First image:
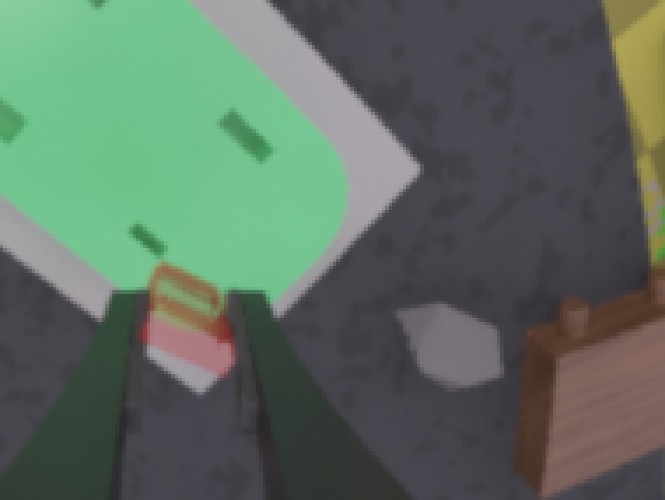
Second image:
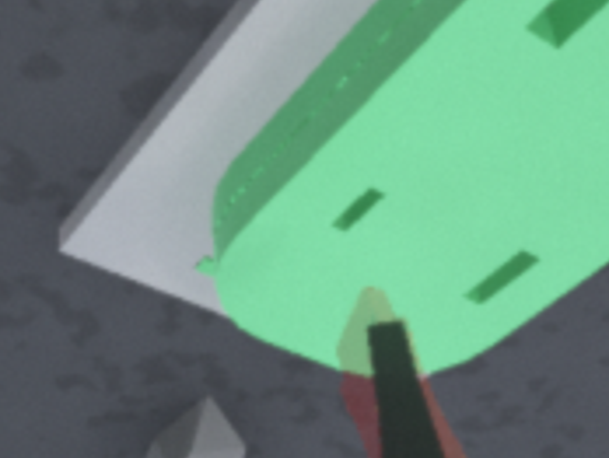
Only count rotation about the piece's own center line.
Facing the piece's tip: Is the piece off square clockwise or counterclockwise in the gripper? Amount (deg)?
counterclockwise, 26 deg
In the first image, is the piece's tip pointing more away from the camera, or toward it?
away
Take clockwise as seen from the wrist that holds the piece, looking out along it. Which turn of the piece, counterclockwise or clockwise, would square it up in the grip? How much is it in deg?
counterclockwise, 26 deg
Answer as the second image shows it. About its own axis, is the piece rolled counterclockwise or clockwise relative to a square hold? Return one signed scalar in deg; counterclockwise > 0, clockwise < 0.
-26
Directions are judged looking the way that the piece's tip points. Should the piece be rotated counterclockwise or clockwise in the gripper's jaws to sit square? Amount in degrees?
counterclockwise, 26 deg
